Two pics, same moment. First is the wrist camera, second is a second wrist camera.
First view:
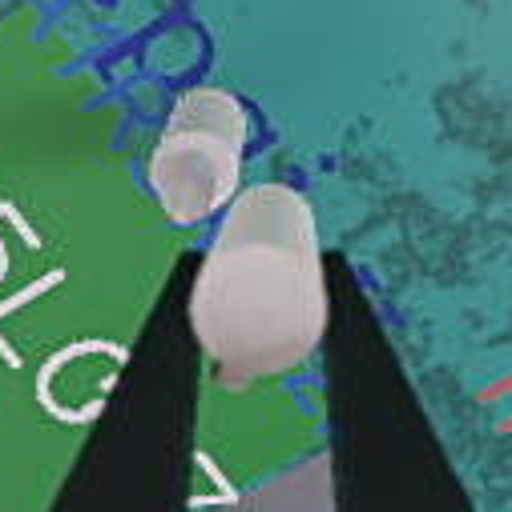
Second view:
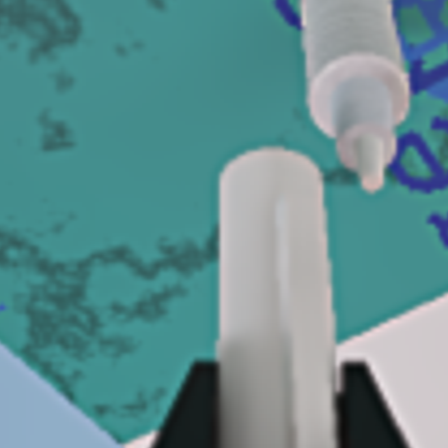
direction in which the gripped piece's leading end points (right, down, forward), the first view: [0.03, -0.09, 1.00]
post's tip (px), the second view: (372, 182)
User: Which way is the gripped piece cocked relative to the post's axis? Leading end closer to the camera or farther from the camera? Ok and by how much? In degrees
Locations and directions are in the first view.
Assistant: farther, 11°
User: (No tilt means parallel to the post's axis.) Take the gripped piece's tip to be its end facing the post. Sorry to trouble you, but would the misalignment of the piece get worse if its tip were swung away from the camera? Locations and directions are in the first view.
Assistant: Yes
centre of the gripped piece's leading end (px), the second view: (271, 183)
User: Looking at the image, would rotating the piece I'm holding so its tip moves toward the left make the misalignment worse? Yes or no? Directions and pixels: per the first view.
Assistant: No
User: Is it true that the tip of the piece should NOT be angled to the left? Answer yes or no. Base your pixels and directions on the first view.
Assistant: no
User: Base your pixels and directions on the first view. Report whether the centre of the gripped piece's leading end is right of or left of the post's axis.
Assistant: right
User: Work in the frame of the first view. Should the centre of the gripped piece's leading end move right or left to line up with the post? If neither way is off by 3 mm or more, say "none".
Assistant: left
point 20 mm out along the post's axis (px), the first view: (163, 282)
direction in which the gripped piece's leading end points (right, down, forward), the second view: [-0.03, -0.77, 0.64]
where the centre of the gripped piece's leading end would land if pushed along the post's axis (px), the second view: (270, 177)
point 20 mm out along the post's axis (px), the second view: (391, 302)
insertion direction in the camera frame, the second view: [-0.02, -0.63, 0.78]
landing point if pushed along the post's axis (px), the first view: (269, 223)
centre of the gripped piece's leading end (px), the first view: (269, 226)
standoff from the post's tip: 1.2 mm
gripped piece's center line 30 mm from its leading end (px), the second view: (279, 423)
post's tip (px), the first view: (181, 216)
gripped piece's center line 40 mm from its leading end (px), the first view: (258, 309)
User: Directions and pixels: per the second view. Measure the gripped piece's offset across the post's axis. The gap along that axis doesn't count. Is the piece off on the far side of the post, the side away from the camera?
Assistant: No
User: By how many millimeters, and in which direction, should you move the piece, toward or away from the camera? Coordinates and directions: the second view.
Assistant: 2.0 mm away from the camera
